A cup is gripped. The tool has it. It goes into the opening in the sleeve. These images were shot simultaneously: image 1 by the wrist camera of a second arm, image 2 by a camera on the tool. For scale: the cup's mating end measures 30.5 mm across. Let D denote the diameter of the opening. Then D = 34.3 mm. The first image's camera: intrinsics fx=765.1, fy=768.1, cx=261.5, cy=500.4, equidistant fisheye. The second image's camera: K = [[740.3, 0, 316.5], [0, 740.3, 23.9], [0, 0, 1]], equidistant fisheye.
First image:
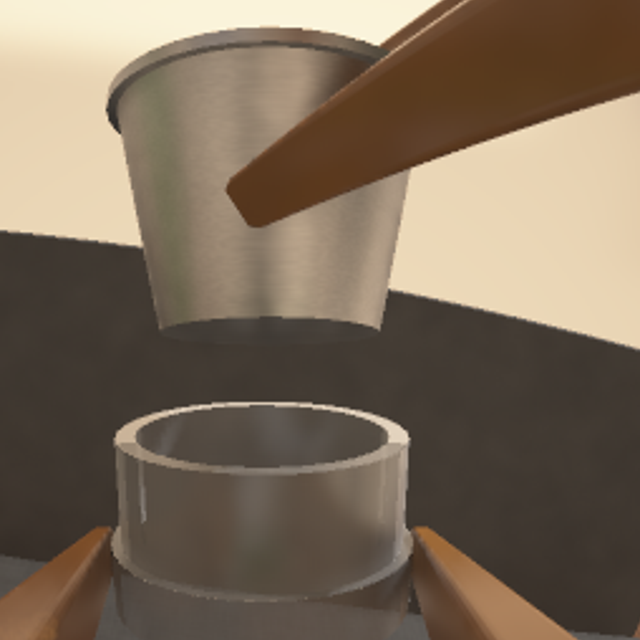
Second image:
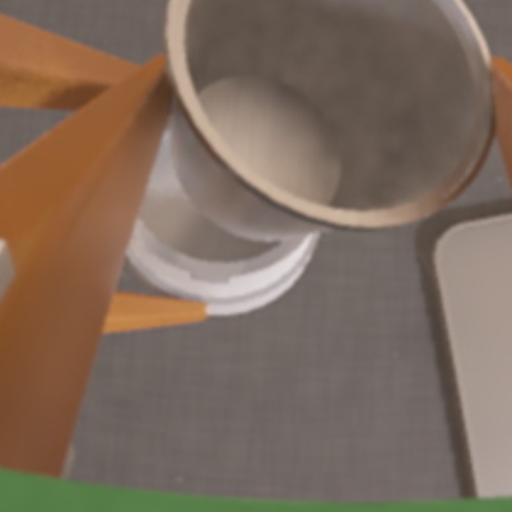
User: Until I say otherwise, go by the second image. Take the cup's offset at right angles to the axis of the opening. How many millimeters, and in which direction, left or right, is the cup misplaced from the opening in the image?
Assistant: 6.3 mm, right
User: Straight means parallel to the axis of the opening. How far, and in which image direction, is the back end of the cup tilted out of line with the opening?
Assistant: 14° to the right
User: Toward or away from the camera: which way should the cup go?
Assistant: Away from the camera
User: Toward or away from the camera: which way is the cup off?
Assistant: Toward the camera
